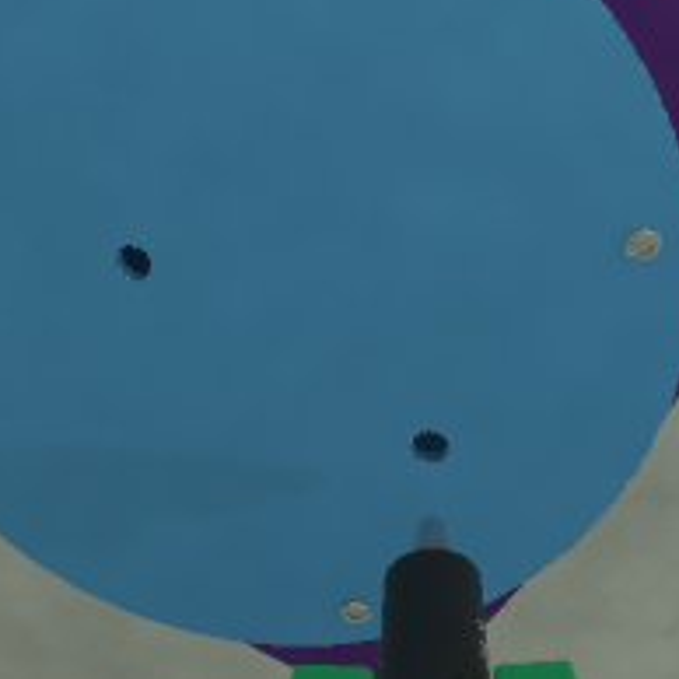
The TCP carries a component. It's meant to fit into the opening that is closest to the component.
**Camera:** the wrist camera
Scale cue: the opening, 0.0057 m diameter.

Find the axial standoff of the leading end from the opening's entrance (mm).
15 mm
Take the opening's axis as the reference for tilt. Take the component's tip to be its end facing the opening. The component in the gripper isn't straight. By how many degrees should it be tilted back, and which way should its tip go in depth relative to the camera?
1.9°, tip away from the camera
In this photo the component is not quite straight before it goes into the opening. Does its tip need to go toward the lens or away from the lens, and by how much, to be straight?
Away from the lens, 1.9°
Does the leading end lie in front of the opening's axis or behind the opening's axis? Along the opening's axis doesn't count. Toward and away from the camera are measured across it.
behind
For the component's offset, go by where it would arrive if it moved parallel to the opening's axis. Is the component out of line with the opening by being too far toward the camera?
No
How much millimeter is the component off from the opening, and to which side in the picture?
2 mm to the right
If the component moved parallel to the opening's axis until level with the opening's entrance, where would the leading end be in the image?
x=437, y=470
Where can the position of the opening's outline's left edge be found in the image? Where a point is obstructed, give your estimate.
x=410, y=445
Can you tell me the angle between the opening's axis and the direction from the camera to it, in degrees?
29.9°
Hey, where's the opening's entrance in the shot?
x=429, y=447
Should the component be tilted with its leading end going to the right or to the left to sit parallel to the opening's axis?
right
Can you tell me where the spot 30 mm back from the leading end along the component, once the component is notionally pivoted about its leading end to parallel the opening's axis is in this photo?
x=416, y=658
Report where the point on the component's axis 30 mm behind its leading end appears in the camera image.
x=433, y=665
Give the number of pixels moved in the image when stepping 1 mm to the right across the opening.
6.7
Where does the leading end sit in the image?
x=432, y=522
